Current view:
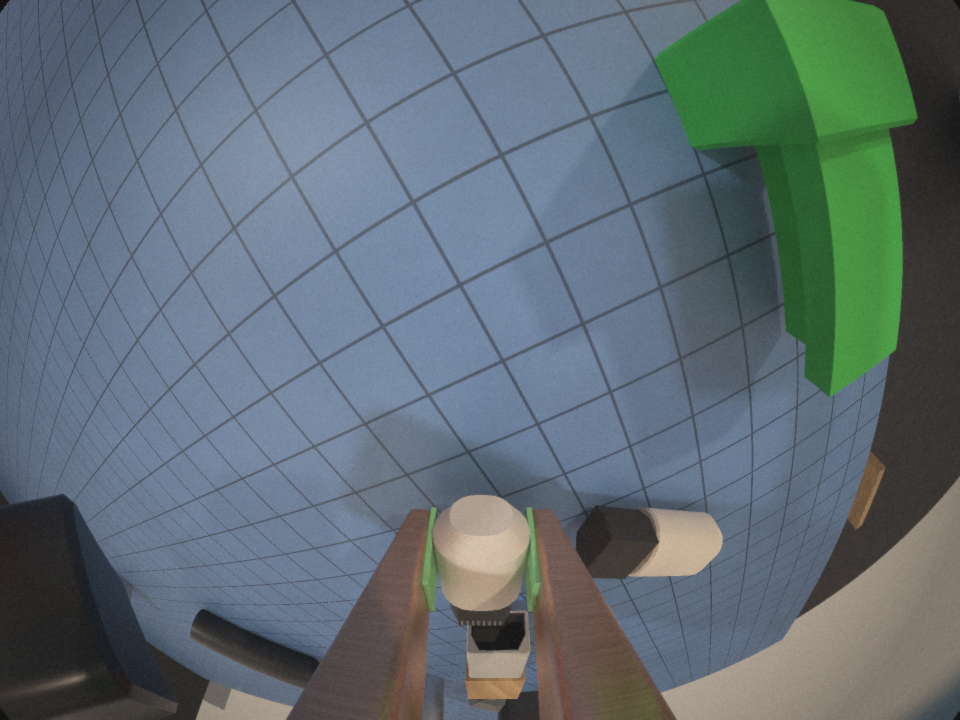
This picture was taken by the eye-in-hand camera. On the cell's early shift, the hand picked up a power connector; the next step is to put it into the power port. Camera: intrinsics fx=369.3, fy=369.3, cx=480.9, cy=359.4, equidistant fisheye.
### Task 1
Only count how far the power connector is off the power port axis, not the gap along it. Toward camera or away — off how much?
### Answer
1.4 mm toward the camera.

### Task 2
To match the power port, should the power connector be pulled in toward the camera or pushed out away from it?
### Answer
Pushed out

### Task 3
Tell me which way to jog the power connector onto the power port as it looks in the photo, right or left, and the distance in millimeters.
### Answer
Right, 5.8 millimeters

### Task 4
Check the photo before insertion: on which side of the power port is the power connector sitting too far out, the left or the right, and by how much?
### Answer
The left, 5.8 mm
